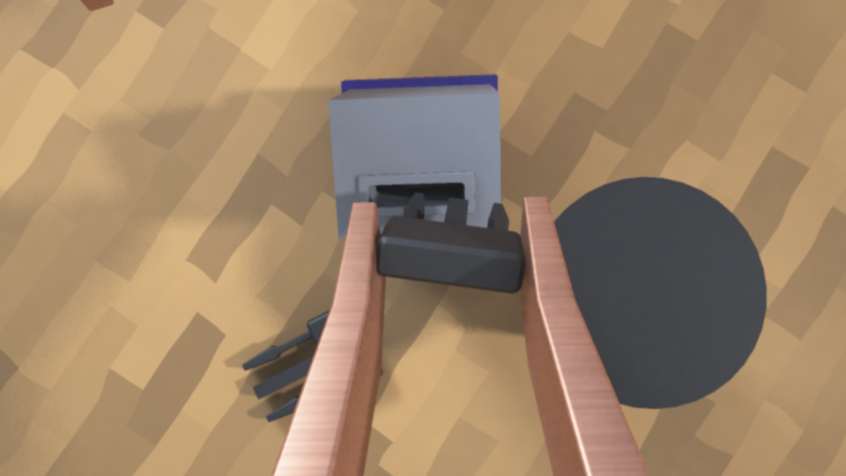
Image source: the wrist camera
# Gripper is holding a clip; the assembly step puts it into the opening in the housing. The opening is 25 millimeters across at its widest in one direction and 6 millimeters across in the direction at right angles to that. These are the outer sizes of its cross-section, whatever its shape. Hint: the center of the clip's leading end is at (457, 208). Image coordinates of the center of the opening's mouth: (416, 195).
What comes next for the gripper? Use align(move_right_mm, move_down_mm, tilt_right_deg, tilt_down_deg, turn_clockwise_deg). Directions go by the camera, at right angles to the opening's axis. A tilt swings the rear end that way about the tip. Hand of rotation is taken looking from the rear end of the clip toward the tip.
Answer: align(-10.4, -0.7, 3, -2, -9)
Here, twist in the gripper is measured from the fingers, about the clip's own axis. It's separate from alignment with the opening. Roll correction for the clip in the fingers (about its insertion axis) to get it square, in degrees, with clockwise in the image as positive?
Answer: -9°
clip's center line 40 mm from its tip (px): (449, 264)
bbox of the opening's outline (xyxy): [367, 182, 465, 208]
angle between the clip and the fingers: 32°
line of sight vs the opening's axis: 12°
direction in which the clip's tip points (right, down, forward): [0.08, -0.30, 0.95]
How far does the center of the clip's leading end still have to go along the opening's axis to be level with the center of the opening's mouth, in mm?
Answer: Can't tell exactly when looking along the axis: roughly 0 to 18 mm. A look from the side would help.
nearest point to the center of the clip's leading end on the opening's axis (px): (414, 205)
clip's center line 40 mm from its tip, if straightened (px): (461, 256)
